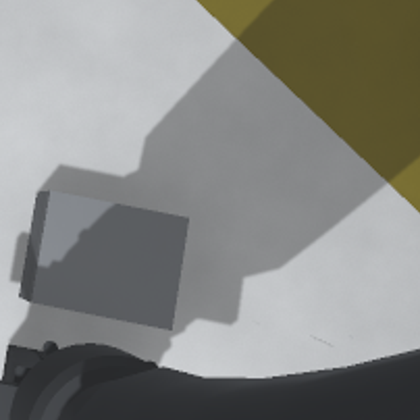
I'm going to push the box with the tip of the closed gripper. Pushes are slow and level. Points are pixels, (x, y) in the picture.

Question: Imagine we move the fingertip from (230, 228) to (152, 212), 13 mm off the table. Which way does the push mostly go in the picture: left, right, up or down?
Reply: left

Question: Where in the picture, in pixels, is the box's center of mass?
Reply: (101, 258)

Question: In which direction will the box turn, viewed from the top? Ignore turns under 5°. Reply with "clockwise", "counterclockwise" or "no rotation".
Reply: counterclockwise
